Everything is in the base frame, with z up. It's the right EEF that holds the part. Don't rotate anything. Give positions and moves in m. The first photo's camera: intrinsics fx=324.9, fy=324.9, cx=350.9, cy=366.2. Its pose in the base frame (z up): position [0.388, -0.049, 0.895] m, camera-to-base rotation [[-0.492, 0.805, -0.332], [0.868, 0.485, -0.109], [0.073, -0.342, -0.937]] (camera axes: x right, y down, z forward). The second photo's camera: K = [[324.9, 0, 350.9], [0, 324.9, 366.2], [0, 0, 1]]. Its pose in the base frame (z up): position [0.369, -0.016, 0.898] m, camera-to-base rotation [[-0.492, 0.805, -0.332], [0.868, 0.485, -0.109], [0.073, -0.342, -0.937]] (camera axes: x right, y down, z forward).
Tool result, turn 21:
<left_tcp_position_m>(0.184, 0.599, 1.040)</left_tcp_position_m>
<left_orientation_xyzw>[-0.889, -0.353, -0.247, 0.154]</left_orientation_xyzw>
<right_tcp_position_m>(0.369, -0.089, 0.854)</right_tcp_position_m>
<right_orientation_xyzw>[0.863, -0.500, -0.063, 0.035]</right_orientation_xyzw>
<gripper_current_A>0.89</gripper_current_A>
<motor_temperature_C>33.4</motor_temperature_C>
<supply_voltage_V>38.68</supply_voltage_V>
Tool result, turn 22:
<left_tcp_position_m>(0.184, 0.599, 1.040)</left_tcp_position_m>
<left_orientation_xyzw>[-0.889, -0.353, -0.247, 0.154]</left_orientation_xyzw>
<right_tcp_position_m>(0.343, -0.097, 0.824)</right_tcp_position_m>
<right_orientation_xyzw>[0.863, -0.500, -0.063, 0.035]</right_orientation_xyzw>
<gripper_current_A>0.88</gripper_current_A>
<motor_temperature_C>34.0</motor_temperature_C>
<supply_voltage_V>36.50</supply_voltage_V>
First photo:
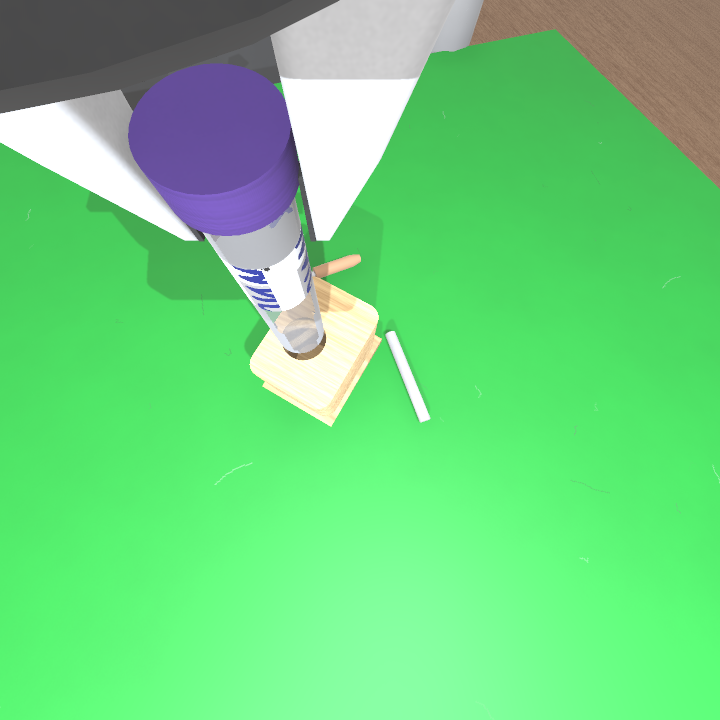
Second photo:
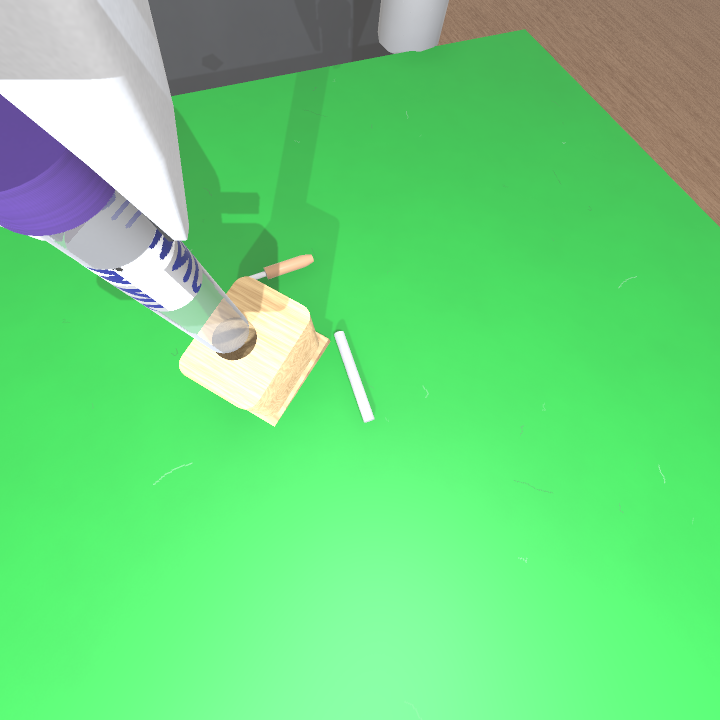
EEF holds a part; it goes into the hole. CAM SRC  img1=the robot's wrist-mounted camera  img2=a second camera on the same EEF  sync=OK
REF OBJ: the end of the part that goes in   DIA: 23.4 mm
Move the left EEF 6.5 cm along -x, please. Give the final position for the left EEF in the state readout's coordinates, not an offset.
(0.119, 0.599, 1.040)
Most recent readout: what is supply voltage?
36.50 V
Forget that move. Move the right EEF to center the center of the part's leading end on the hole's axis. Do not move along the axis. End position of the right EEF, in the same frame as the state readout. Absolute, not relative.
(0.343, -0.097, 0.824)
